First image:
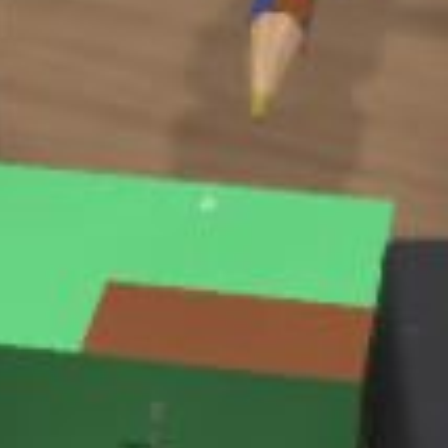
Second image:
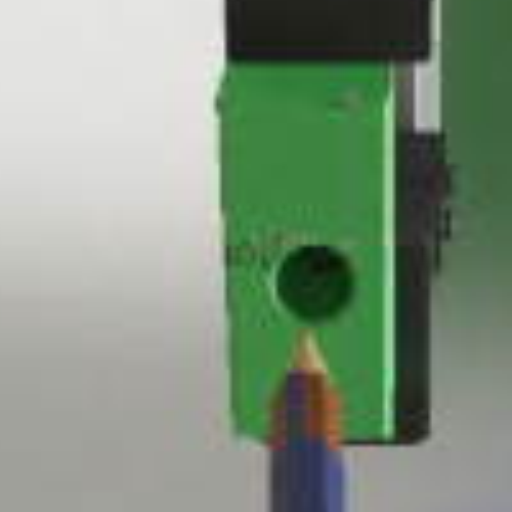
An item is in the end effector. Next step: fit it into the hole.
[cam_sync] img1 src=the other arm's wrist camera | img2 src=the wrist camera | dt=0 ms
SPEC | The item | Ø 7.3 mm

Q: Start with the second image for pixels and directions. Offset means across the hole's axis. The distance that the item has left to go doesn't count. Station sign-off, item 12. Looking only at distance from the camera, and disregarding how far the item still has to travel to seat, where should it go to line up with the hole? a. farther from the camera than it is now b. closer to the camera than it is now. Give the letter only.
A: a
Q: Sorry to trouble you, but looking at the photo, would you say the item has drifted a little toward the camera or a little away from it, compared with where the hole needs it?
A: toward
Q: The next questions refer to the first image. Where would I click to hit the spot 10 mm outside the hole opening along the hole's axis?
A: [183, 202]
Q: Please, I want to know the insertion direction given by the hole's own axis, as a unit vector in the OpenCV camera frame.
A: [-0.16, 0.62, -0.77]
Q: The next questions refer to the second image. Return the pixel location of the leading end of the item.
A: [305, 332]
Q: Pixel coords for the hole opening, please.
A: [313, 285]
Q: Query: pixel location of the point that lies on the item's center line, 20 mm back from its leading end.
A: [306, 411]
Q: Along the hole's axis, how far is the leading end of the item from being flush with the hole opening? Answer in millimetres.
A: 26.7 mm
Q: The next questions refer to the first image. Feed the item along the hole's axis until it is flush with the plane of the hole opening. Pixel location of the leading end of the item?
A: [211, 258]
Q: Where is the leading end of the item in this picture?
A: [255, 118]
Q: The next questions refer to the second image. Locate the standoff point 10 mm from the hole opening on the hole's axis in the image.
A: [309, 316]
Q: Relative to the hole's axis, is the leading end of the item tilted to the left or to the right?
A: left
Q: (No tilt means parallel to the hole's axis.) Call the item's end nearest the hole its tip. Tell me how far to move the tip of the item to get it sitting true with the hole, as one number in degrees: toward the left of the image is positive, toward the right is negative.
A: -3°
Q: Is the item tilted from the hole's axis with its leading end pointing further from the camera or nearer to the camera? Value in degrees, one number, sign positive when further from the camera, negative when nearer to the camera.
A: -1
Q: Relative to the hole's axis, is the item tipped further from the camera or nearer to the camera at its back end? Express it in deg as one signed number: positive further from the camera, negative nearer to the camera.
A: 1
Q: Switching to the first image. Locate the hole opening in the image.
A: [163, 257]
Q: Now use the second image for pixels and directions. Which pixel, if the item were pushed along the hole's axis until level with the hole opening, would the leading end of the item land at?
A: [317, 246]
